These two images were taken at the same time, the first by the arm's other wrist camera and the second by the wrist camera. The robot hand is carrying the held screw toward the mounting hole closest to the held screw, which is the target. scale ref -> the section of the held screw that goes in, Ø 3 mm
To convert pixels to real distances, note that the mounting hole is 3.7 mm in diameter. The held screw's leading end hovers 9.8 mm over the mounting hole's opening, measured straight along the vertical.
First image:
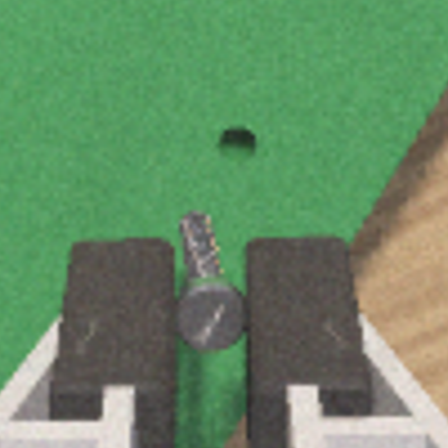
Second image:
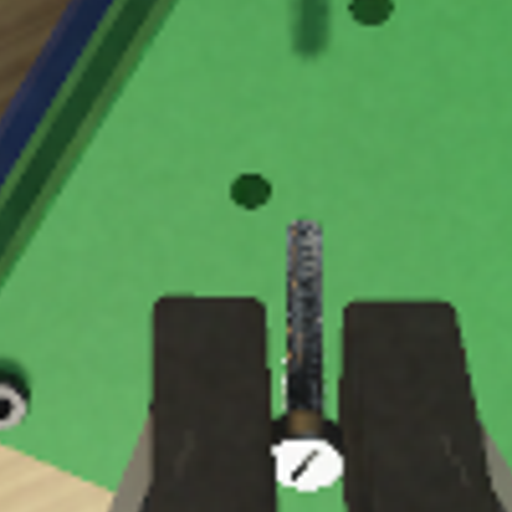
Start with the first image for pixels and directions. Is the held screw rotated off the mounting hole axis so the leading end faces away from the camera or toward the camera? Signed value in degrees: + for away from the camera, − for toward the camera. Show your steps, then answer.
If it were straight, the held screw would be seen about 27° from end-on
It's seen about 19° from end-on
Its rear end leans 27 - 19 = 8° toward the camera, so its leading end points away from the camera
Answer: 8

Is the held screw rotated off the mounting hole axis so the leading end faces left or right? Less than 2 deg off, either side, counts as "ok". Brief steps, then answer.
Leading end at (196, 225)
20 mm back along its center line: (209, 309)
If it were straight, that would be at (195, 339)
The difference has a component of 14.7 px right
At about 12.7 px/mm, that's 14.7 / 12.7 = 1.2 mm
Its rear end leans asin(1.2 / 20) = 3° that way, so its leading end points left
Answer: Left

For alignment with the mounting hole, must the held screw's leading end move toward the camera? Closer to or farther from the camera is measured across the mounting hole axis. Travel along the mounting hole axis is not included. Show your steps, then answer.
The first image: leading end at (196, 225), mounting hole at (237, 144)
The second image: leading end at (304, 230), mounting hole at (250, 191)
Let g be the gap along the axis, d the offset away from the first image's camera, and s the offset to the right in the first image
s ≈ -4.0 mm
In the first image it looks 7.1 mm out along the axis: 0.4 g + 0.91 d + 0.03 s = 7.1
In the second image it looks 3.2 mm out along the axis: 0.59 g - 0.8 d - 0.05 s = 3.2
Solving: g = 9.9 mm, d = 3.6 mm
Answer: Yes
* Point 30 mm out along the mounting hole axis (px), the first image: (246, 300)
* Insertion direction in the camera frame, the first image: [0.00, -0.53, 0.85]
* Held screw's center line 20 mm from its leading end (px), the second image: (304, 437)
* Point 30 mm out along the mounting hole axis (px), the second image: (264, 450)
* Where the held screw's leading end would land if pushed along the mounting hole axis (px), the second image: (297, 157)
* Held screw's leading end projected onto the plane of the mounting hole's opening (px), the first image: (196, 179)
